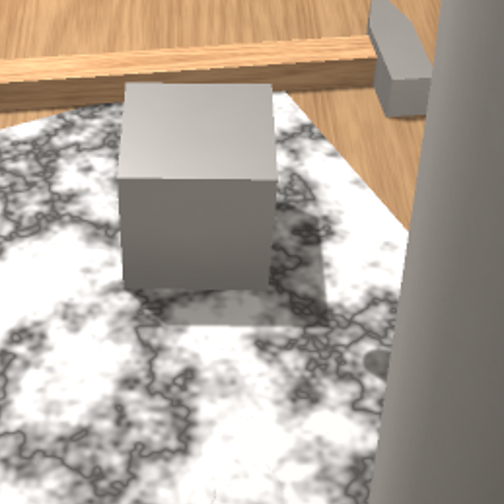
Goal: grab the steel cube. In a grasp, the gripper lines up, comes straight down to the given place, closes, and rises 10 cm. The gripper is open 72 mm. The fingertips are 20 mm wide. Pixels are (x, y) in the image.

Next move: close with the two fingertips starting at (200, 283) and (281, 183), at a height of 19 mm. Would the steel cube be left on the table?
Yes
